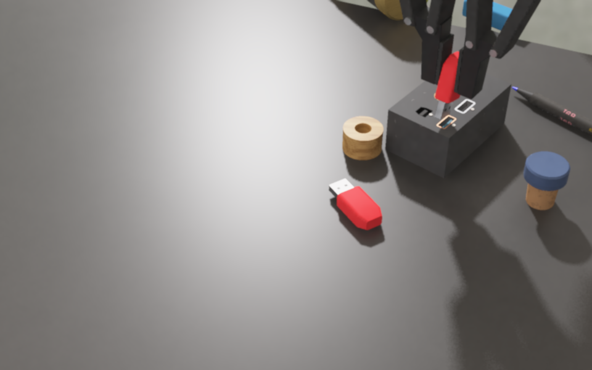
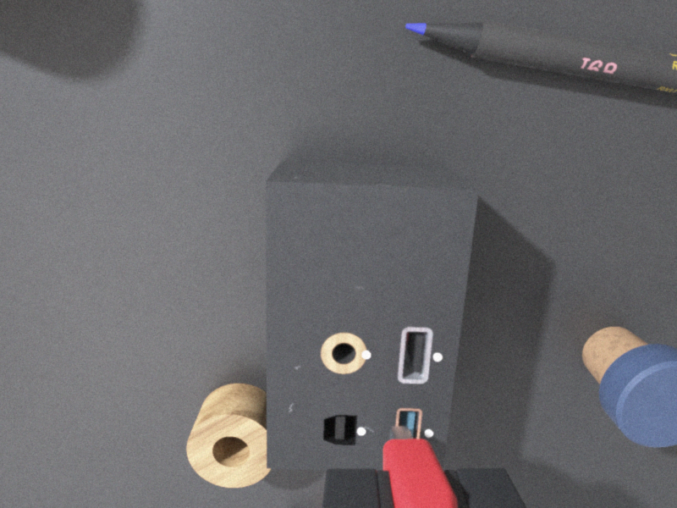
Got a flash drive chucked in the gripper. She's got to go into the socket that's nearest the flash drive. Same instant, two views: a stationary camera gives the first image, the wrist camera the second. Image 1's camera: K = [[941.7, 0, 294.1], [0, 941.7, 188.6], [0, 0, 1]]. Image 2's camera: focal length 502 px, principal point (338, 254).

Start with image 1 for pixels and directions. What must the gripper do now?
Tilt the flash drive's back end 7 deg left and 13 deg closer to the camera, pivoting on its tip. Roll it 2 deg clockwise, as seen from its back end. Move the flash drive 3 mm right. Then slide it straight in.
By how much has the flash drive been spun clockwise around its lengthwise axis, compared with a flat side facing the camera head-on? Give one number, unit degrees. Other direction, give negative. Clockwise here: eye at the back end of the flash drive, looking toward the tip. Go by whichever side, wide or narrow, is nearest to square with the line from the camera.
23
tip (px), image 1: (442, 116)
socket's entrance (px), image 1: (446, 122)
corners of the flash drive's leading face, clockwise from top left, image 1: (434, 117), (443, 112), (449, 114), (440, 119)
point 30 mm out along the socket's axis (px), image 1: (451, 81)
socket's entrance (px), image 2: (407, 432)
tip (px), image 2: (398, 450)
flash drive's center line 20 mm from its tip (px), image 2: (413, 495)
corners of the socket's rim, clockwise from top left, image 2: (399, 410), (419, 410), (415, 453), (395, 452)
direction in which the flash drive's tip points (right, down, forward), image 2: [-0.02, -0.05, 1.00]
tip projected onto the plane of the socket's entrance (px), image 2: (396, 438)
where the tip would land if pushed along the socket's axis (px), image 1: (441, 121)
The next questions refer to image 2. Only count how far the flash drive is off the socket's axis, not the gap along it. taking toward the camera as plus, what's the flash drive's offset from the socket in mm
-1 mm
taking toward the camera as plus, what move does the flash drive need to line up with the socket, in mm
+1 mm
